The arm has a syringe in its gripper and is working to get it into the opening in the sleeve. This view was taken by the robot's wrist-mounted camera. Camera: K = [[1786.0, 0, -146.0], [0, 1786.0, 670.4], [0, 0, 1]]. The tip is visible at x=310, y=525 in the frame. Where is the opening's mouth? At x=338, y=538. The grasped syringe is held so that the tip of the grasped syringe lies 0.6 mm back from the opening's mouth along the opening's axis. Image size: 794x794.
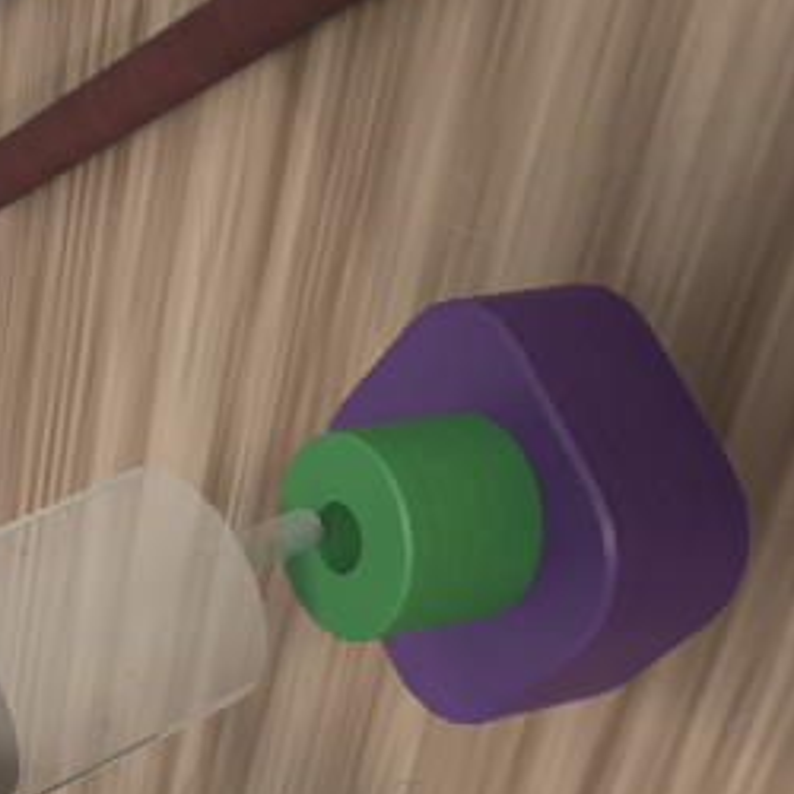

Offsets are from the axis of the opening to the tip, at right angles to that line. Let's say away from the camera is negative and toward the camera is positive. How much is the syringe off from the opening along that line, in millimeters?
-3.2 mm
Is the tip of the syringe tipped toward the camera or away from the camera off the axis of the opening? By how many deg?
away, 1°
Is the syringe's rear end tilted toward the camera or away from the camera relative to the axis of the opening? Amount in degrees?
toward, 1°
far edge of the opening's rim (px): x=316, y=542
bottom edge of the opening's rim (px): x=344, y=574
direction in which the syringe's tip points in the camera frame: [0.85, -0.39, 0.35]
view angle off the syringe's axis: 54°
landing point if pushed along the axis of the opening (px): x=314, y=524
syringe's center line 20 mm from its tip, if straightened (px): x=130, y=556
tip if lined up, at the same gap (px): x=333, y=539
